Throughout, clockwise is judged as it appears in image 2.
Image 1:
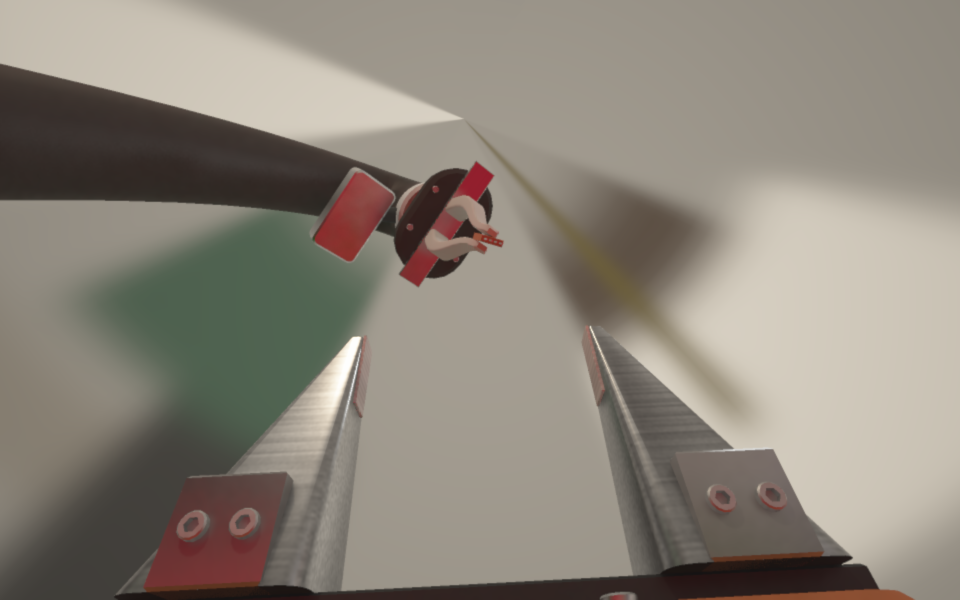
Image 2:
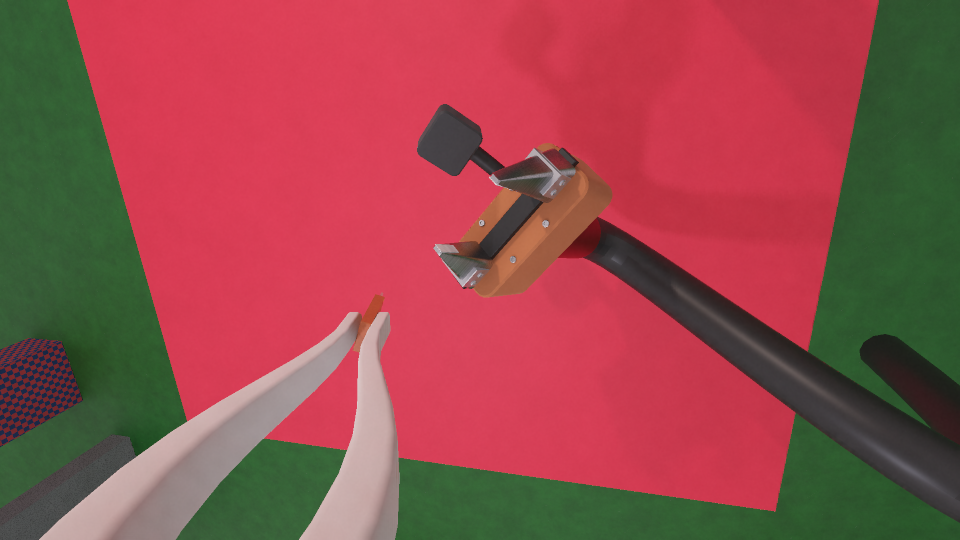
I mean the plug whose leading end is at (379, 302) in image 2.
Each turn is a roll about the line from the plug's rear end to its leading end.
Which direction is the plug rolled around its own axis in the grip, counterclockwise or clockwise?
clockwise

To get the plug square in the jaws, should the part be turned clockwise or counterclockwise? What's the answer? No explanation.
counterclockwise
